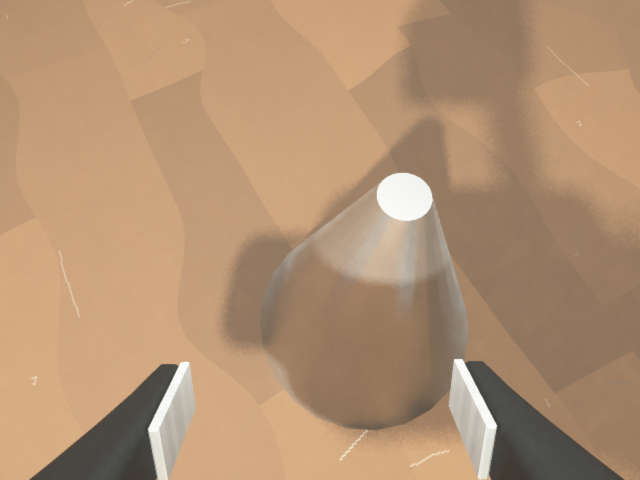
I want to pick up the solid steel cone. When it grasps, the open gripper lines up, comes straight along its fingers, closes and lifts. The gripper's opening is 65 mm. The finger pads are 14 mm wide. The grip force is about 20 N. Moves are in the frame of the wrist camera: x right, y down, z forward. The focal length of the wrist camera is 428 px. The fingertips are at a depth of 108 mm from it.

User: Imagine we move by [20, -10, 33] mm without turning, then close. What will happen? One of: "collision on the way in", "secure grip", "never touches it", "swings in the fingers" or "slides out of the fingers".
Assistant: slides out of the fingers

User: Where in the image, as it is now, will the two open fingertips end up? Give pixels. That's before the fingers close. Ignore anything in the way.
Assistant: [283, 320] and [481, 318]

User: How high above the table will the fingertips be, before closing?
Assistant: 33 mm

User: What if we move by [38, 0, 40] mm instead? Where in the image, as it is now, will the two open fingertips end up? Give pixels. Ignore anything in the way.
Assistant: [338, 346] and [526, 344]

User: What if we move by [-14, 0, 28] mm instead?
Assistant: [174, 354] and [378, 352]

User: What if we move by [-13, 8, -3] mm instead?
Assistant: [138, 422] and [403, 420]
